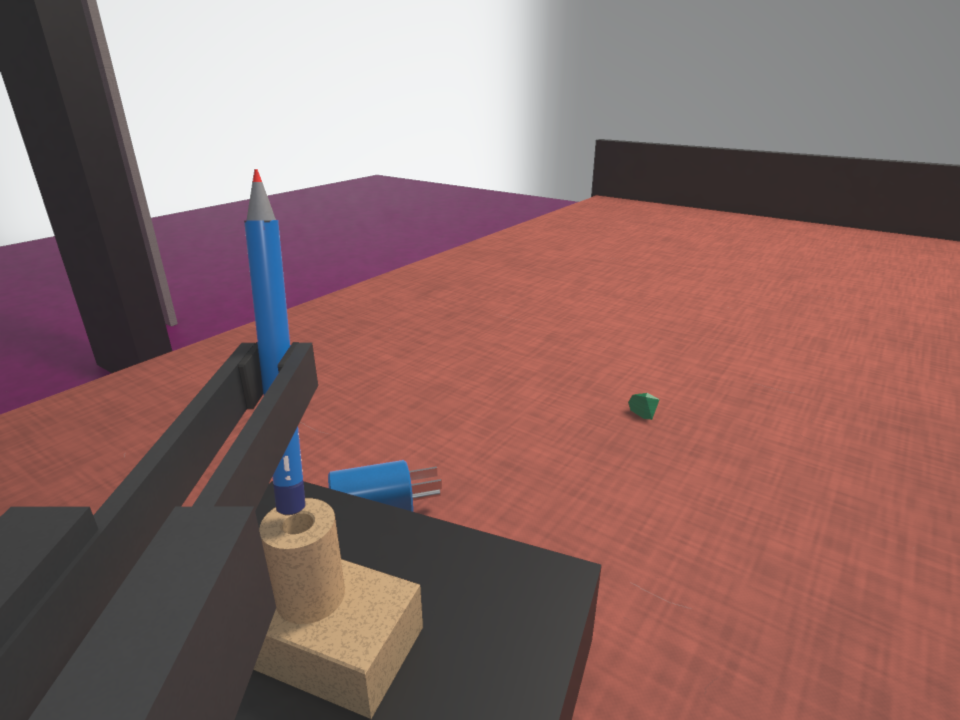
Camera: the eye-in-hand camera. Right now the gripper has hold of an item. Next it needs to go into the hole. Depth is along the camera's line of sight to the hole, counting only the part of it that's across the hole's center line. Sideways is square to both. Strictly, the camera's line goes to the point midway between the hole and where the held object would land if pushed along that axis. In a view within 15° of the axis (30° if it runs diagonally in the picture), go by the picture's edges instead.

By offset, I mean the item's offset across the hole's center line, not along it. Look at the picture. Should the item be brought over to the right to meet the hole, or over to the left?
right
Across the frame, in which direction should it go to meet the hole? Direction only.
right
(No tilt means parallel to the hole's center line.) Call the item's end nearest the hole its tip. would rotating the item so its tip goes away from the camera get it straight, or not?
yes
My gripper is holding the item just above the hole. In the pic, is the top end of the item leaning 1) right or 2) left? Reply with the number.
1
